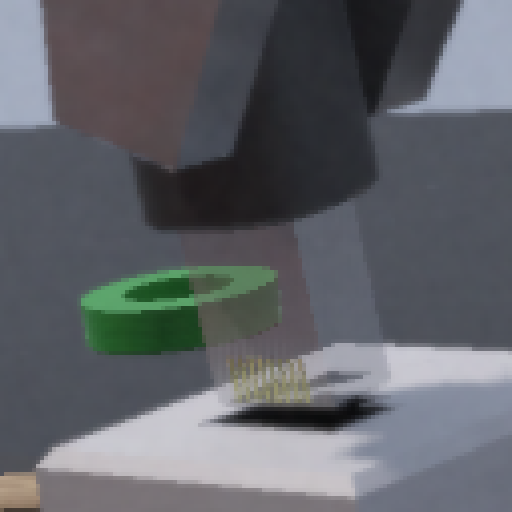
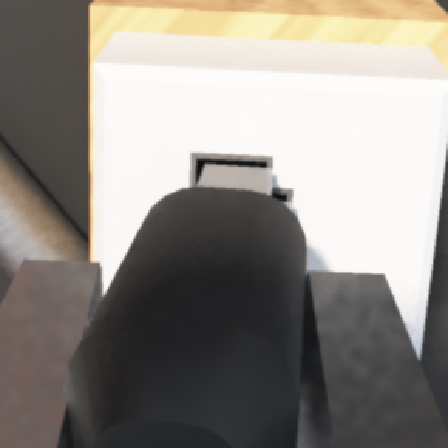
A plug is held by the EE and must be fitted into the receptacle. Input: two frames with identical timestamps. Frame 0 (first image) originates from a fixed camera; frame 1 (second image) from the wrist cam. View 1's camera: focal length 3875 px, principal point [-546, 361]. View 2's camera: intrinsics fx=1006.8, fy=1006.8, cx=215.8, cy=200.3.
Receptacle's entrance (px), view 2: [228, 216]
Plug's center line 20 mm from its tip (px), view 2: [215, 302]
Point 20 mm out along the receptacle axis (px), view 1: [263, 157]
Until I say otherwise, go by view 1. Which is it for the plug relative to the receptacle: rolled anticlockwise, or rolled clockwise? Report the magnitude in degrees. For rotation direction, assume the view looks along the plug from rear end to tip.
0 degrees
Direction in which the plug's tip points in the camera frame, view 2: [0.10, -0.31, 0.94]
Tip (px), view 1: [304, 394]
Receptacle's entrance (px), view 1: [300, 415]
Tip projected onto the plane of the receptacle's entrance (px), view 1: [307, 412]
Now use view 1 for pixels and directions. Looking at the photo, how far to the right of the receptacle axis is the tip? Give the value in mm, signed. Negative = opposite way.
+0.5
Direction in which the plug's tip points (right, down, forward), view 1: [0.25, 0.95, 0.19]
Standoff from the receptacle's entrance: 1.5 mm
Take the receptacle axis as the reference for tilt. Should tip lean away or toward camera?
toward
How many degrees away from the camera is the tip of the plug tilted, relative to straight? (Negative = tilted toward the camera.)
2°
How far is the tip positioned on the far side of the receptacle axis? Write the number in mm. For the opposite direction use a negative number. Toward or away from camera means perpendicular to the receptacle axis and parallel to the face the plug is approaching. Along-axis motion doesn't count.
+0.6
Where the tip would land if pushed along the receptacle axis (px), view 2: [236, 216]
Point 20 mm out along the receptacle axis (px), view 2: [223, 303]
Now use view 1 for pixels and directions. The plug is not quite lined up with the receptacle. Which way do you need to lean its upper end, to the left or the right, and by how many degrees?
To the right, 4°
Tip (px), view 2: [236, 221]
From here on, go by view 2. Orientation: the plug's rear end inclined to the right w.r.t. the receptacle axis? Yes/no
No
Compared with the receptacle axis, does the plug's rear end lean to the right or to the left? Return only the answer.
Left
